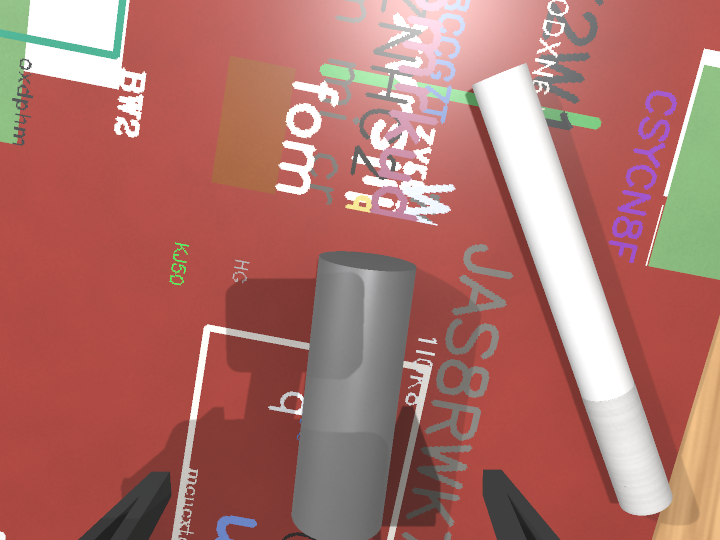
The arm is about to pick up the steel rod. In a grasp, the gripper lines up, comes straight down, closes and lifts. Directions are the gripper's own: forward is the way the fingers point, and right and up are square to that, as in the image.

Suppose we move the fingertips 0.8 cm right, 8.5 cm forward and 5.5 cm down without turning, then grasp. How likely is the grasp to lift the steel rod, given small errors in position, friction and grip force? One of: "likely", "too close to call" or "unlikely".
too close to call

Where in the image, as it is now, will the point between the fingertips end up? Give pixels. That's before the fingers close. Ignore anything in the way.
(370, 508)

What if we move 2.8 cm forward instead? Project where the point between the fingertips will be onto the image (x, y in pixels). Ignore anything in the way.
(333, 419)

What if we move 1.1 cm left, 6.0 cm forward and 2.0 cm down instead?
(299, 440)

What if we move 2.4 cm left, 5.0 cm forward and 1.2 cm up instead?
(240, 338)

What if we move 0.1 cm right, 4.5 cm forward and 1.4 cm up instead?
(339, 336)
